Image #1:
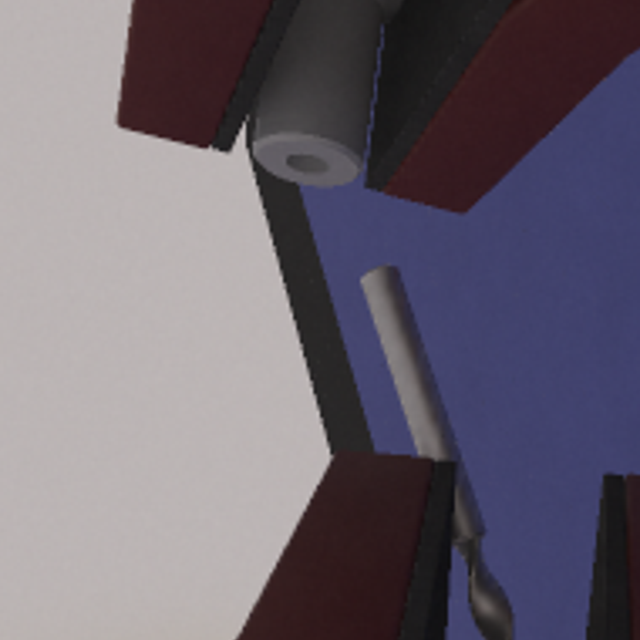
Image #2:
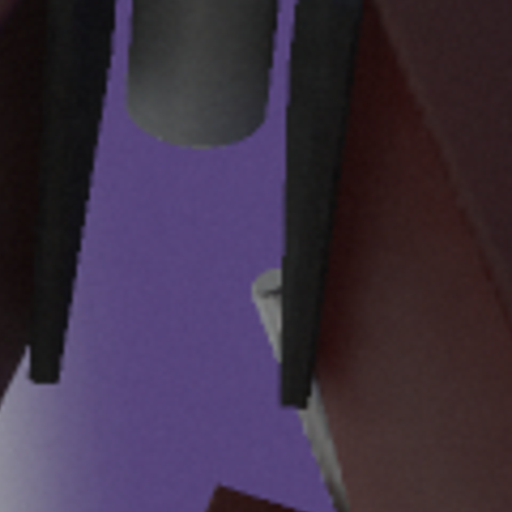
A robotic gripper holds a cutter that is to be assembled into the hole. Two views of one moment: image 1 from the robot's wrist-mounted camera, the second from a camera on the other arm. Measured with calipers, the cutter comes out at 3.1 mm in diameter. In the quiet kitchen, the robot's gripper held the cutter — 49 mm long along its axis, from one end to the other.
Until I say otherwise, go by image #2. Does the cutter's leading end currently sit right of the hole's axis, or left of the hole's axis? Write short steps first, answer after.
Leading end at (272, 279), hole at (195, 110)
Gap along the axis ≈ 9.1 mm
Pushed straight in, it lands at (287, 161)
Its miss has a component of 96.6 px right
Scale that way ≈ 16.42 px/mm
Offset = 96.6 / 16.42 = 5.9 mm
Answer: Right
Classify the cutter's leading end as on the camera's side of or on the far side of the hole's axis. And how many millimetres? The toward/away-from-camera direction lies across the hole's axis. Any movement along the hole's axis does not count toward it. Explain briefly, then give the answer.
Image #2: leading end at (272, 279), hole at (195, 110)
Image #1: leading end at (378, 272), hole at (307, 164)
Let g be the gap along the axis, d the offset away from image #2's camera, and s the offset to the right in image #2
s ≈ 5.9 mm
In image #2 it looks 10.0 mm out along the axis: 0.82 g - 0.57 d + 0.01 s = 10.0
In image #1 it looks 6.9 mm out along the axis: 0.91 g + 0.4 d + 0.06 s = 6.9
Solving: g = 9.1 mm, d = -4.3 mm
Answer: 4.3 mm to the camera's side
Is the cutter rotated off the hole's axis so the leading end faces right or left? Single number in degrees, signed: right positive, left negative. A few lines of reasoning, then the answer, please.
Leading end at (272, 279)
10 mm back along its center line: (321, 407)
If it were straight, that would be at (257, 400)
The difference has a component of 63.3 px right
At about 15.59 px/mm, that's 63.3 / 15.59 = 4.1 mm
Its tail end leans asin(4.1 / 10) = 24° that way, so its leading end points left
Answer: -24
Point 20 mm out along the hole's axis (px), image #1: (274, 408)
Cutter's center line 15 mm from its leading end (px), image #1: (439, 454)
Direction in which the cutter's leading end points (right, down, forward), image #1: [-0.31, -0.94, 0.11]
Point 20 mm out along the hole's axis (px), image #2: (171, 357)
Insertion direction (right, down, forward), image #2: [0.07, -0.85, -0.53]
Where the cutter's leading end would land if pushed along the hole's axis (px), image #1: (393, 161)
